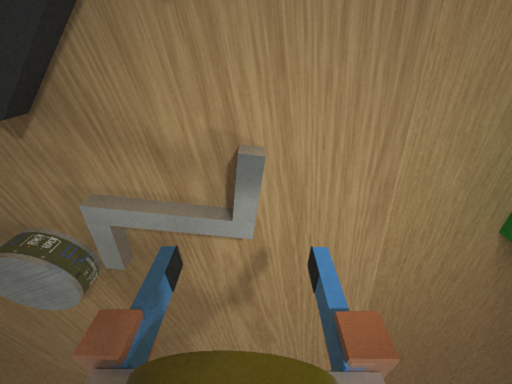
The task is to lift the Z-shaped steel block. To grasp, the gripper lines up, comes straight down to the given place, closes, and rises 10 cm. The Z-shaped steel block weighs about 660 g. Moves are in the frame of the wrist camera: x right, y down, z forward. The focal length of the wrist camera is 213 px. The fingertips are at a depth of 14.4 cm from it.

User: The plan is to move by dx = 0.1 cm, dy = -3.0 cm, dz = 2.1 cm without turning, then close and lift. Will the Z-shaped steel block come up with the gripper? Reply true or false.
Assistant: false
